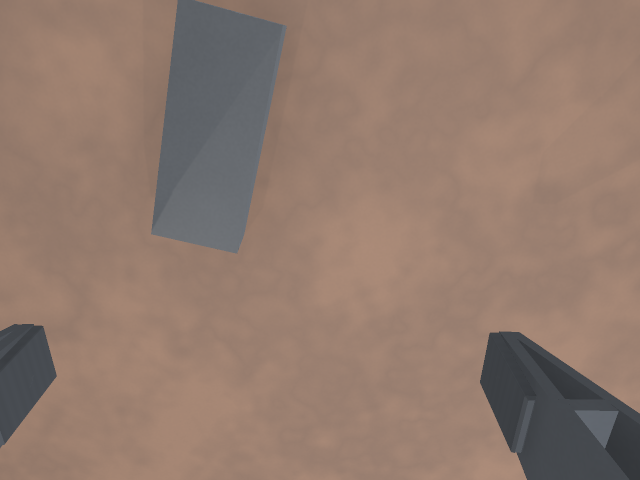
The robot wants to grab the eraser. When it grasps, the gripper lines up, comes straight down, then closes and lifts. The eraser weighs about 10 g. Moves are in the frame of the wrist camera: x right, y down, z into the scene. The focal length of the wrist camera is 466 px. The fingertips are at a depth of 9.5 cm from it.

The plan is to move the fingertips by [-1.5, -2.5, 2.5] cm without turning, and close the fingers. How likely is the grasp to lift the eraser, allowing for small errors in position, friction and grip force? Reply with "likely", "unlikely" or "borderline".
likely

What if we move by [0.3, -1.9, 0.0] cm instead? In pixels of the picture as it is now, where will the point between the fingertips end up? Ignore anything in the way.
[280, 262]

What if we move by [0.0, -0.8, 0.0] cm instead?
[266, 316]
